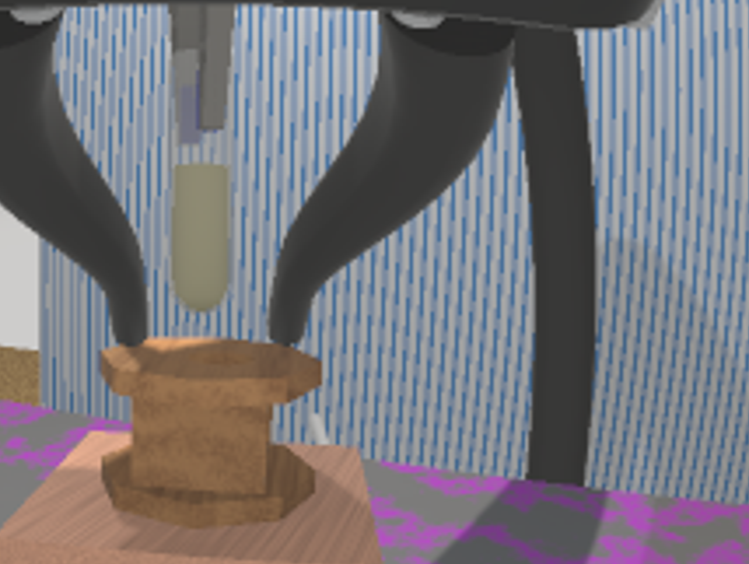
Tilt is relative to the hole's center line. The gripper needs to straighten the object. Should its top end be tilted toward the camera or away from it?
toward

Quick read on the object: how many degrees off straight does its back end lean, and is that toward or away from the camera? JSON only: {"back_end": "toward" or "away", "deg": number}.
{"back_end": "away", "deg": 5.3}

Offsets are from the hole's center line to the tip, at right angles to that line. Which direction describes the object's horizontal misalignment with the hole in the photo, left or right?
Left
